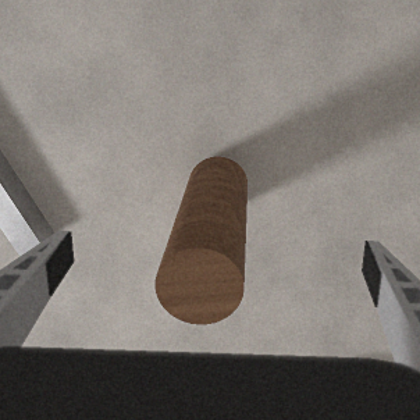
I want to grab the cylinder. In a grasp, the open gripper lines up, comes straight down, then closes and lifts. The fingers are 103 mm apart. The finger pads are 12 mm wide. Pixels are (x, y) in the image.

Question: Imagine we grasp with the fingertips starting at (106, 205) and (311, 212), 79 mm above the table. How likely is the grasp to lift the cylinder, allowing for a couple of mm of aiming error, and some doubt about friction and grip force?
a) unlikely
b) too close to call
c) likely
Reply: b
